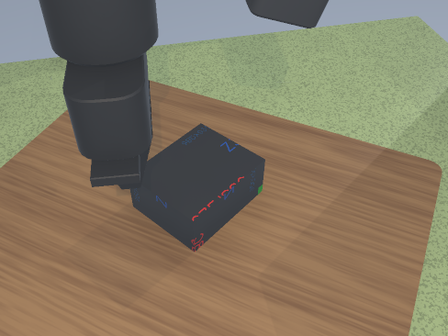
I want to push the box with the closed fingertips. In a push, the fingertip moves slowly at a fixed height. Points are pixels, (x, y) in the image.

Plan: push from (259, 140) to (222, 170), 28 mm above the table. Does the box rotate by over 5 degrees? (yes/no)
yes

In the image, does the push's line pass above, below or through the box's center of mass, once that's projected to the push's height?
Below it

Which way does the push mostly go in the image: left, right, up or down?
left
